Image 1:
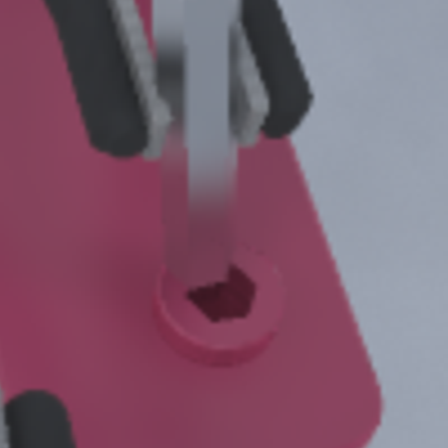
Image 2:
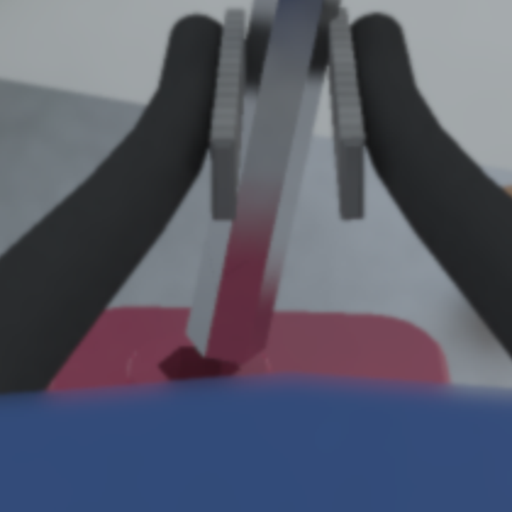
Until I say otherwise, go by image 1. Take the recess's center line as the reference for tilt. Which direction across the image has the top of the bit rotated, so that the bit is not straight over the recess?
Left

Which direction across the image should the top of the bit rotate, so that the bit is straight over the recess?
Right

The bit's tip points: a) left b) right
b

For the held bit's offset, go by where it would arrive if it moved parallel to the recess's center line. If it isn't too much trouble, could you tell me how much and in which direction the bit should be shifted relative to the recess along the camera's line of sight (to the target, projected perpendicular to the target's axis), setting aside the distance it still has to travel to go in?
0.7 mm toward the camera

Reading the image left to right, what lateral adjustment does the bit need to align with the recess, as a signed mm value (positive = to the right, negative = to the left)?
+3.8 mm

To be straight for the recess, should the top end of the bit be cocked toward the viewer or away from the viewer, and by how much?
Away from the viewer, 5°

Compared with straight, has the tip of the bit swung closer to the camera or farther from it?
farther
